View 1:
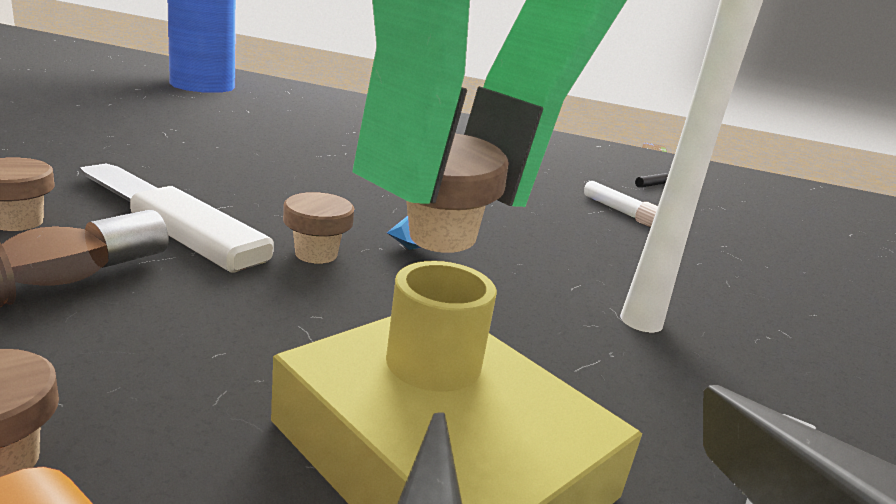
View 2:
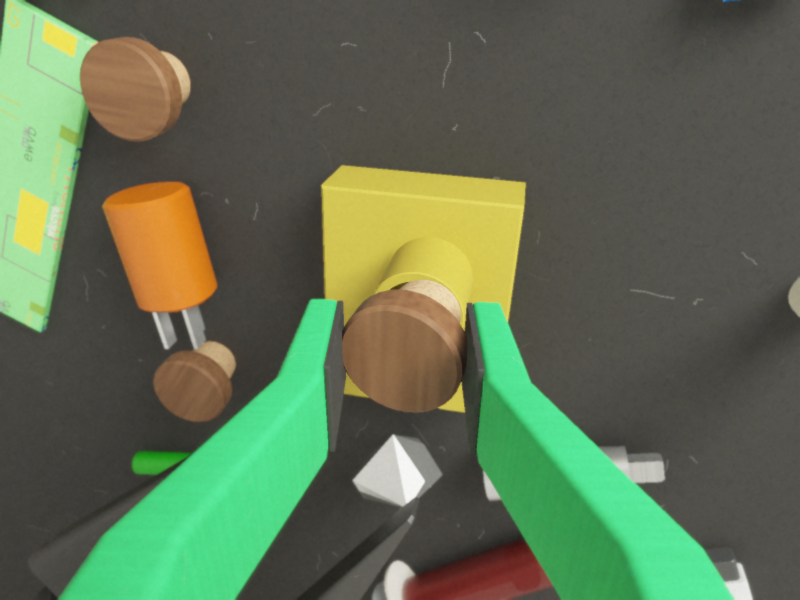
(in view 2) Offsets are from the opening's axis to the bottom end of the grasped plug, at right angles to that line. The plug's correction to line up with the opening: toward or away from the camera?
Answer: Away
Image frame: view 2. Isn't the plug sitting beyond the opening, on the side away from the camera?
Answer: No
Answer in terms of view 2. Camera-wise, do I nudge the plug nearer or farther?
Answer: farther
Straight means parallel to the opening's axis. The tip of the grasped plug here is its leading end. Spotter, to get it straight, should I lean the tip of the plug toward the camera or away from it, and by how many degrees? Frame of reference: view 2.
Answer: Away from the camera, 4.0°
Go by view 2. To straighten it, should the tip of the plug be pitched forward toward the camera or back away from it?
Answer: The tip should be pitched back away from the camera.
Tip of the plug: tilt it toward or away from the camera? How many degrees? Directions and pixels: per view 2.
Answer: Away, 4.0°
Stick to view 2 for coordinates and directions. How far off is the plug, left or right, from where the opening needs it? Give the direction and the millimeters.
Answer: 2.3 mm right
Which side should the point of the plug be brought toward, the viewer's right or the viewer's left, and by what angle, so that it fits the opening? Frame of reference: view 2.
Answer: The viewer's left, 6.3°
